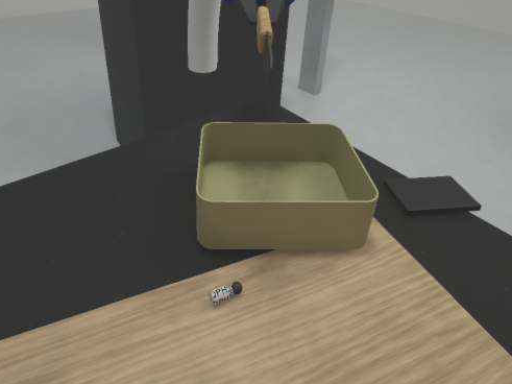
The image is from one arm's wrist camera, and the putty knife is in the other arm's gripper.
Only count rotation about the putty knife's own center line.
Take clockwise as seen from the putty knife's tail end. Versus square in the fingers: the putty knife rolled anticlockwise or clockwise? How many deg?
4 degrees anticlockwise
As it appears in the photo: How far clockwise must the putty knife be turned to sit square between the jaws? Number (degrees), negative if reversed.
-4
